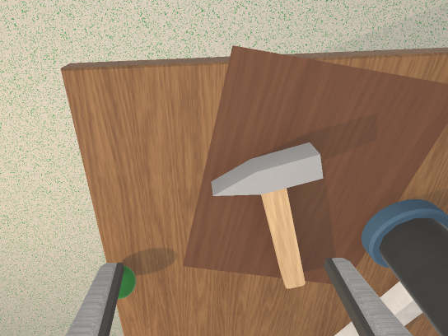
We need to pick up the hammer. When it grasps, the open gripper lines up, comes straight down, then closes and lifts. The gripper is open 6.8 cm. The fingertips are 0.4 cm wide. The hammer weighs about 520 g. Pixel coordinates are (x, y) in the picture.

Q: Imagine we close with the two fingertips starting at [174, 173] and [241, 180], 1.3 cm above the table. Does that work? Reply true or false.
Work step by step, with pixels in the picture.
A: Way in: a finger hits the hammer at [243, 186].
Answer: false
